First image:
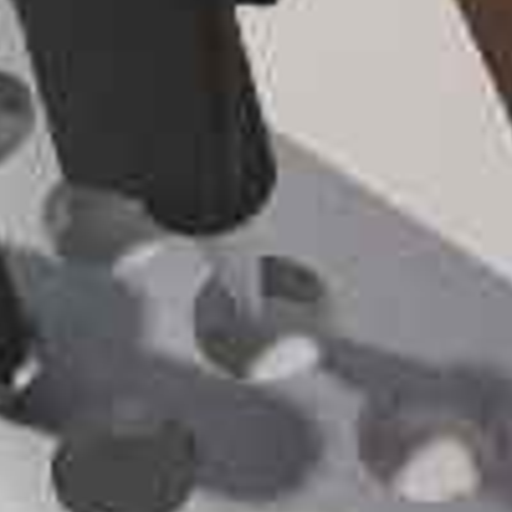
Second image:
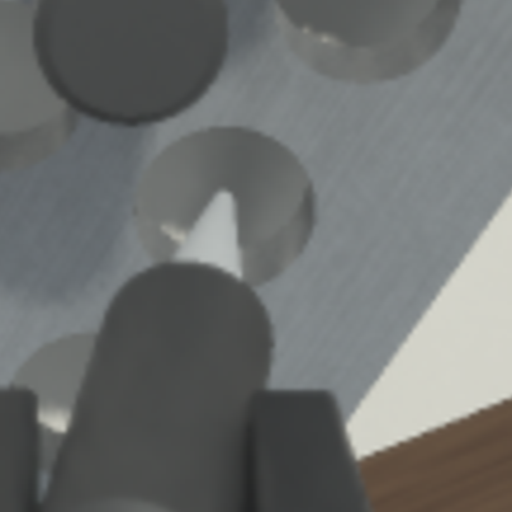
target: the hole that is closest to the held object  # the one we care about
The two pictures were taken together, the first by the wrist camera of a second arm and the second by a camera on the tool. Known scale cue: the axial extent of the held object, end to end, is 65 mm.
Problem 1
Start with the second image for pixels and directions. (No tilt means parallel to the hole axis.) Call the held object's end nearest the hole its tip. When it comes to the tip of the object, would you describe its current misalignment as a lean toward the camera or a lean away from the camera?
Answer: Away
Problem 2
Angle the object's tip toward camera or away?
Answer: toward
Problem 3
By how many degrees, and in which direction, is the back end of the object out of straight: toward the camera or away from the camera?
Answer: 4°, toward the camera
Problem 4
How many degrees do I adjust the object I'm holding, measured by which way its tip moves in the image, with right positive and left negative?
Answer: -6°
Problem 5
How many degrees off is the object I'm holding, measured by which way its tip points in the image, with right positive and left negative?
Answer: 6°
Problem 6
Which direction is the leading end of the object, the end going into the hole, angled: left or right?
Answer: right
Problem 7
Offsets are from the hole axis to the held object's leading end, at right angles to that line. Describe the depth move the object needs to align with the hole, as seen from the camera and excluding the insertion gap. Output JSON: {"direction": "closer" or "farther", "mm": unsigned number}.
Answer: {"direction": "farther", "mm": 1.0}
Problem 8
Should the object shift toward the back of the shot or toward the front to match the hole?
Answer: Toward the back
